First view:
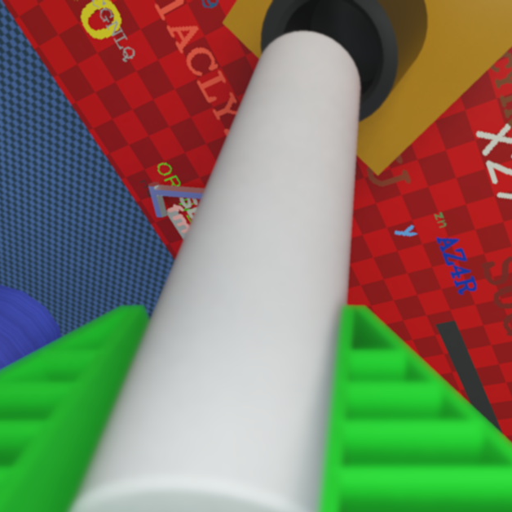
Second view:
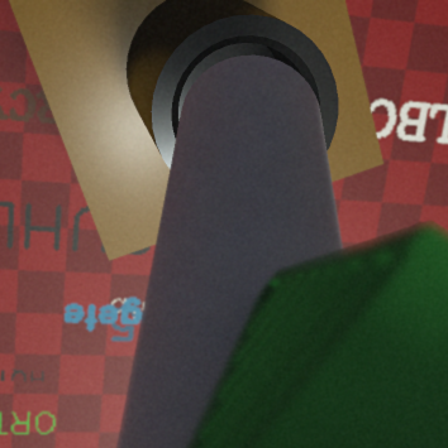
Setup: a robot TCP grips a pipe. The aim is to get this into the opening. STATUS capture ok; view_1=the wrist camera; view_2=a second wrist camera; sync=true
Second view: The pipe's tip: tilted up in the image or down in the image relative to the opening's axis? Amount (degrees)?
up, 7°
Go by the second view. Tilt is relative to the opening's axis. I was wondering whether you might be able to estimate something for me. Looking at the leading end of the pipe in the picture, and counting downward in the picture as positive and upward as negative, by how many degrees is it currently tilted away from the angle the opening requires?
-7°
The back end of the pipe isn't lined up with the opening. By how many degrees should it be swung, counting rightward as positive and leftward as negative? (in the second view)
+13°
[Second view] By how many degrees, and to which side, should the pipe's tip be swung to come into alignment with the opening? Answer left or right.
13 degrees, left
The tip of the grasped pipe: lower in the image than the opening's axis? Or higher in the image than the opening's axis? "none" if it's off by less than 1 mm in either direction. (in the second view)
higher
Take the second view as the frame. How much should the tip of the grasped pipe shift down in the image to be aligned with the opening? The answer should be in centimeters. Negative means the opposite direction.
0.18
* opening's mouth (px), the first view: (328, 55)
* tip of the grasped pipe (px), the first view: (308, 86)
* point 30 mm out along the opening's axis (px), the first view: (288, 85)
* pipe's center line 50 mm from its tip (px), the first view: (282, 196)
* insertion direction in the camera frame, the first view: [0.22, -0.57, 0.79]
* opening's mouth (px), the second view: (246, 113)
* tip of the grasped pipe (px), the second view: (250, 124)
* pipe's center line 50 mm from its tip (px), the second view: (249, 252)
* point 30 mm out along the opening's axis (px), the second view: (284, 150)
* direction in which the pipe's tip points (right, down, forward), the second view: [0.00, -0.51, 0.86]
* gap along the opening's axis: 1.73 cm
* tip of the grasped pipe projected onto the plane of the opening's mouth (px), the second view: (232, 105)
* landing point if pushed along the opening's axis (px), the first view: (328, 69)
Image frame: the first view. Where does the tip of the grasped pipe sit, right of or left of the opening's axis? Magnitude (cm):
0.00 cm
